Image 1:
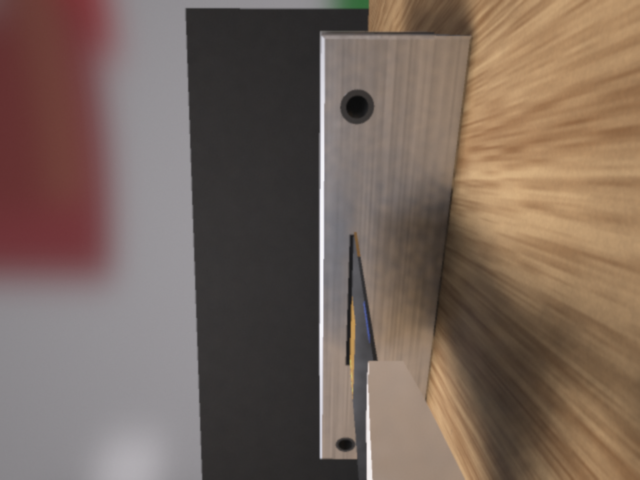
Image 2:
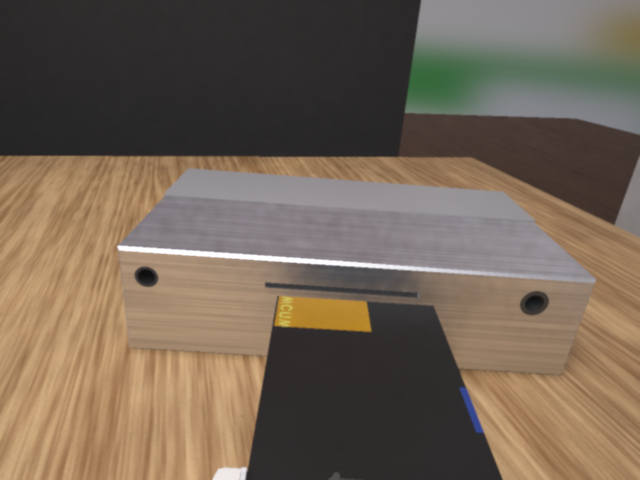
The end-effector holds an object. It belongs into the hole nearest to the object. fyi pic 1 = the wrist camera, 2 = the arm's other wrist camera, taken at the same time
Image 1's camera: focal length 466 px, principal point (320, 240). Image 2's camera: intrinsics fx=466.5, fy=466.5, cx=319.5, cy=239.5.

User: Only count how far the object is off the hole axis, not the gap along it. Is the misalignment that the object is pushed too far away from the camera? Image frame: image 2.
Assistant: Yes
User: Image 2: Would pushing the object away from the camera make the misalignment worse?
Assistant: Yes
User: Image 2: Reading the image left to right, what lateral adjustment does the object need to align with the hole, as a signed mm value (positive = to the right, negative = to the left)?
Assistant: -4 mm
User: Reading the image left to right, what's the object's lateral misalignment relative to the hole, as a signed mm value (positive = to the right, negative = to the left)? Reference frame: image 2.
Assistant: +4 mm
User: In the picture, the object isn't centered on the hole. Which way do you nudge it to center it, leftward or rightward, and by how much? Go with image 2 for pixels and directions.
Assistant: Leftward, 4 mm
